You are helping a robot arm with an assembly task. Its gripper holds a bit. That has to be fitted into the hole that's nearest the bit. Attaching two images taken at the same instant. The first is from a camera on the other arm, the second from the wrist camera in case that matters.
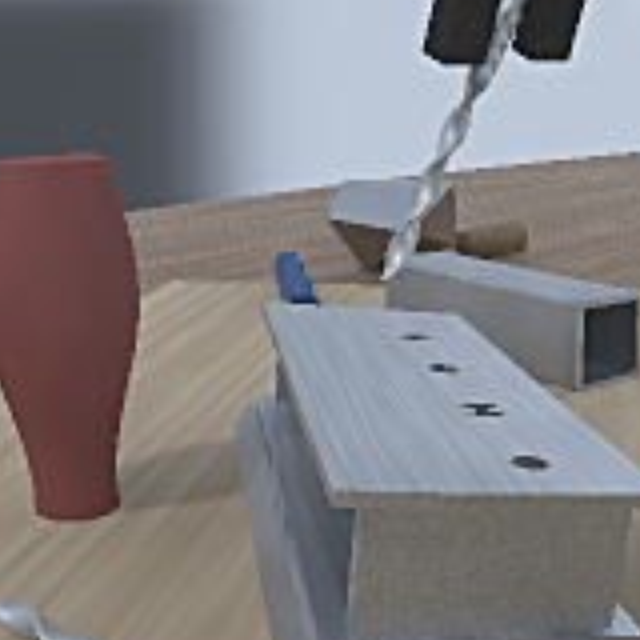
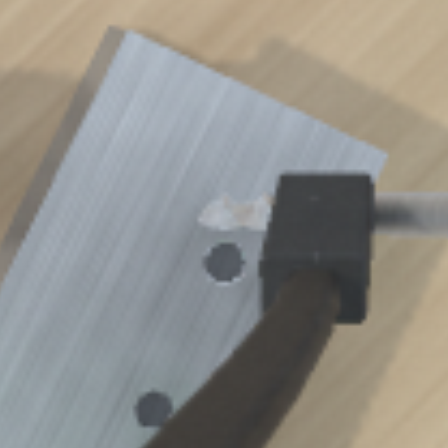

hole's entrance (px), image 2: (225, 262)
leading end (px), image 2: (212, 211)
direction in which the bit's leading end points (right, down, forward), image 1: [-0.39, 0.91, -0.15]
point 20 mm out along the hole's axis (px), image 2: (231, 272)
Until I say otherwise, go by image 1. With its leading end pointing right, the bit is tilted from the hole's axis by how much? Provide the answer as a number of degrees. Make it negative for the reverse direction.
-18
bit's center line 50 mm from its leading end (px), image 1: (497, 37)
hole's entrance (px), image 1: (414, 336)
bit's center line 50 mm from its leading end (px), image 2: (418, 214)
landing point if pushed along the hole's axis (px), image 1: (381, 327)
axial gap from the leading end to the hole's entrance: 8.3 mm
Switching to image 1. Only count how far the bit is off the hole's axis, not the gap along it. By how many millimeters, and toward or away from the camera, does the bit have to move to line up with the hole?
4.5 mm toward the camera.
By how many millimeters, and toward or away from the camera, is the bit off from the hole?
4.5 mm away from the camera.
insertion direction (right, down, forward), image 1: [-0.12, 0.98, 0.15]
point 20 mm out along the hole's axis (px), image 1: (427, 223)
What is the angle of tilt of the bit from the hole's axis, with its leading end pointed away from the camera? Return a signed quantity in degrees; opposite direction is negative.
-16
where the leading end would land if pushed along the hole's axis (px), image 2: (210, 209)
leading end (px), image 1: (386, 281)
